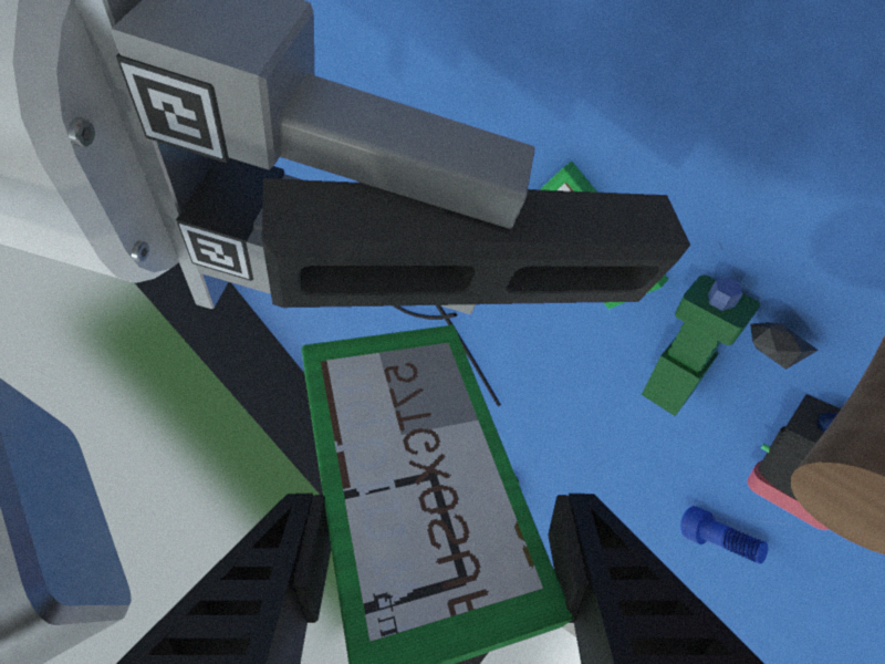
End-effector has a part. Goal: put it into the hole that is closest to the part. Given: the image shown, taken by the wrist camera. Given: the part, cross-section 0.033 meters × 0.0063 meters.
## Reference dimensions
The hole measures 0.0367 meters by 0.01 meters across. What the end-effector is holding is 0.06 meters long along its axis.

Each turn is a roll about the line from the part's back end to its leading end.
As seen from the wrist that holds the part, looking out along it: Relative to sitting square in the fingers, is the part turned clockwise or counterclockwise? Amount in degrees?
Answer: clockwise, 8°
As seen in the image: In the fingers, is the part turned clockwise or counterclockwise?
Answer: clockwise
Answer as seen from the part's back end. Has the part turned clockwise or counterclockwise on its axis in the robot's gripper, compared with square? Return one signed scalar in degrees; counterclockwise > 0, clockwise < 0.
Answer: -8
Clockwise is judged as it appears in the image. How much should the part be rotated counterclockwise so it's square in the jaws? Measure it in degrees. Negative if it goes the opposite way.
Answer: 8
